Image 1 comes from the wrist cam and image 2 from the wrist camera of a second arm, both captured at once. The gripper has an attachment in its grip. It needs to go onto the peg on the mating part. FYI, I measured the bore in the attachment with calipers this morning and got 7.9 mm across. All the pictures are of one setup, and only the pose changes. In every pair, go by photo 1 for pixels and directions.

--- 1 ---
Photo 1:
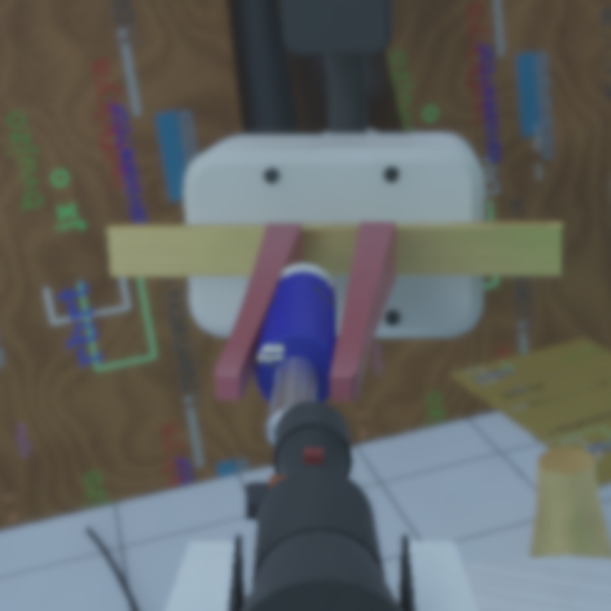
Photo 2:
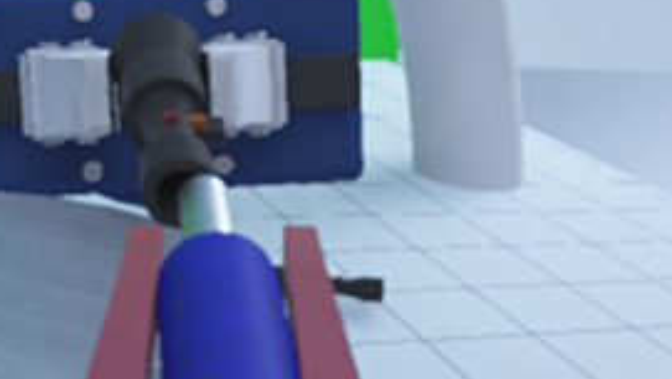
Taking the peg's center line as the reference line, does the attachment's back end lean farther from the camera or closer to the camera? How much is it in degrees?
Closer, 2.1°
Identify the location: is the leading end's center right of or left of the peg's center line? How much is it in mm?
Right, 3 mm
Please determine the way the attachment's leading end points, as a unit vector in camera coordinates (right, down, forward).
[-0.03, -0.18, 0.98]

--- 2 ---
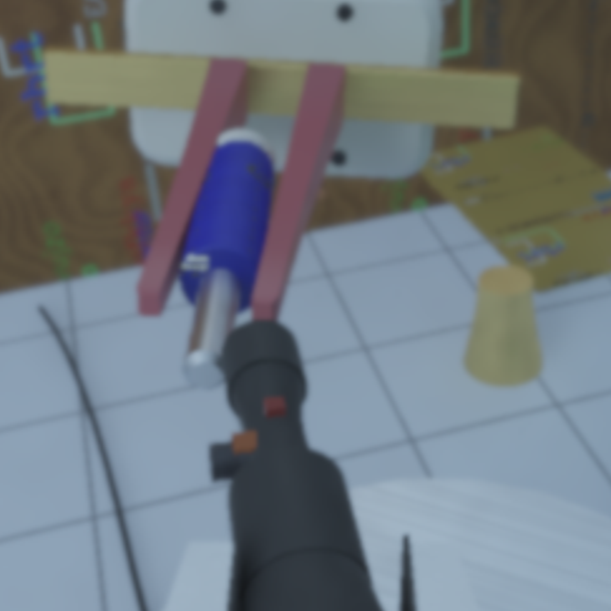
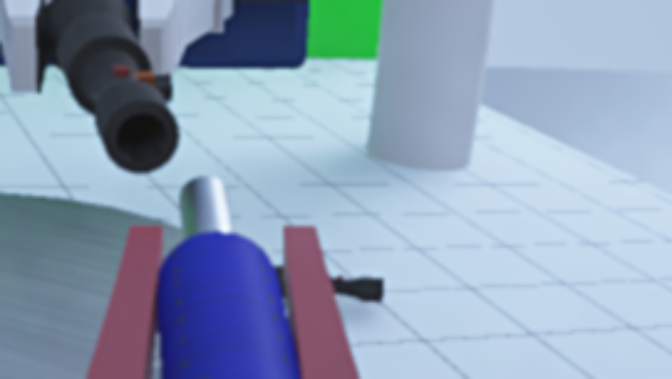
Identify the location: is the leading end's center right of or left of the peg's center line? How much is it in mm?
Right, 8 mm
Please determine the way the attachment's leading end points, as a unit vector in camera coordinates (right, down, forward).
[-0.16, -0.47, 0.87]
